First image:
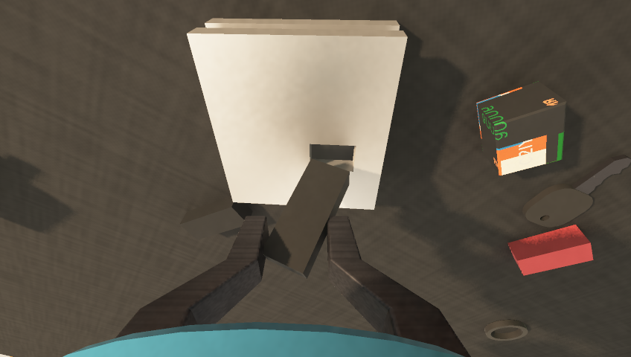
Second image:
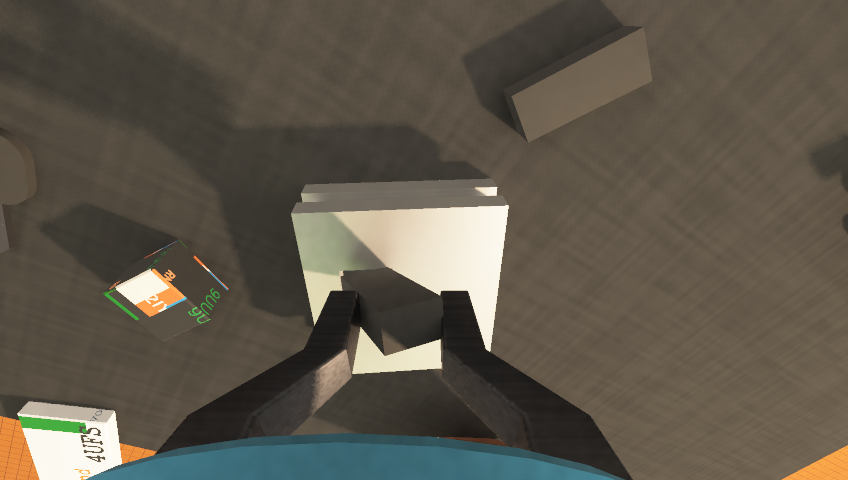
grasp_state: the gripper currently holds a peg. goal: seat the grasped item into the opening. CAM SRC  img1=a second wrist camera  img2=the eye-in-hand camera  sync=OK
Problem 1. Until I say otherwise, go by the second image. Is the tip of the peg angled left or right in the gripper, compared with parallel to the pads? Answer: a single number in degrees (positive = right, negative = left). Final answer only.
-25

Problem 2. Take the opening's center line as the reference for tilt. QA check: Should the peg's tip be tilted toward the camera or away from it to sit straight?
The tip should be tilted 26° toward the camera.

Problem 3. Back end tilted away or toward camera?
toward

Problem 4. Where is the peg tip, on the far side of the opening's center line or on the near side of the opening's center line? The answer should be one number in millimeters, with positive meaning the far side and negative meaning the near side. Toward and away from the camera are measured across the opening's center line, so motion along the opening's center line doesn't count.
-2.7

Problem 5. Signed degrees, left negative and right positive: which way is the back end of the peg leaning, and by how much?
+17°
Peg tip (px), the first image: (330, 171)
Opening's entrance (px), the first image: (332, 158)
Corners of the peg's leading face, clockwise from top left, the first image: (311, 158), (349, 171), (349, 184), (314, 171)
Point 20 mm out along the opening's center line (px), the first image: (330, 196)
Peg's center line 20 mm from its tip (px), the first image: (306, 220)
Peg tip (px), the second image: (366, 286)
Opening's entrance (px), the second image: (367, 284)
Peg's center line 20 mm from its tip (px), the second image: (388, 305)
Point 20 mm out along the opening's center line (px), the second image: (363, 331)
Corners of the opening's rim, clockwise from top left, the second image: (338, 271), (392, 268), (394, 297), (342, 300)
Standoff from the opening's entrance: 4.5 mm
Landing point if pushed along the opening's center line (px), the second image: (367, 277)
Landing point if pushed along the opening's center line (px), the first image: (331, 164)
